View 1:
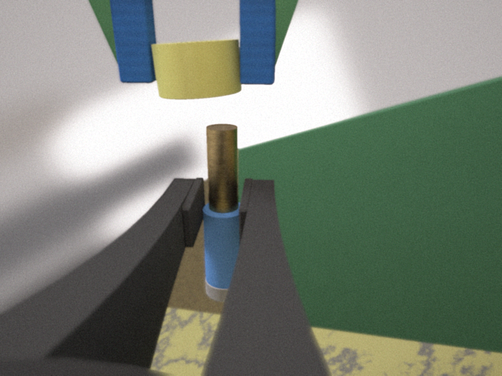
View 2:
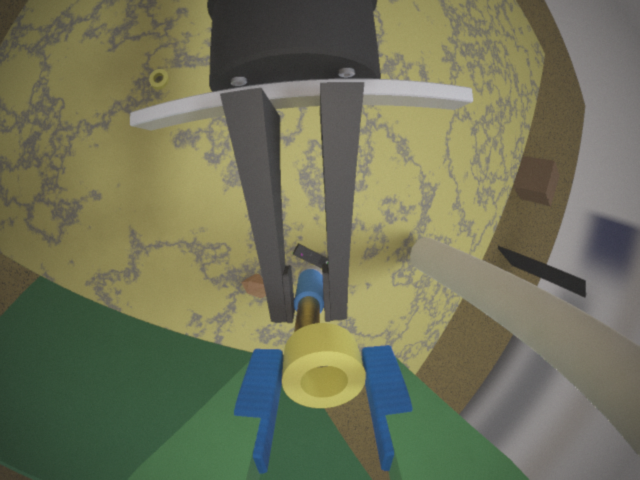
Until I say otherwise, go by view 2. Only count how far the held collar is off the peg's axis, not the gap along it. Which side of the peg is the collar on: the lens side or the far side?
the lens side

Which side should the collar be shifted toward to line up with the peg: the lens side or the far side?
the far side

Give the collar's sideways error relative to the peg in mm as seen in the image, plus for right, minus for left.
+5 mm

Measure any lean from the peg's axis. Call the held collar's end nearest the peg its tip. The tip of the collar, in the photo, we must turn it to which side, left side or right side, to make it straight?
right
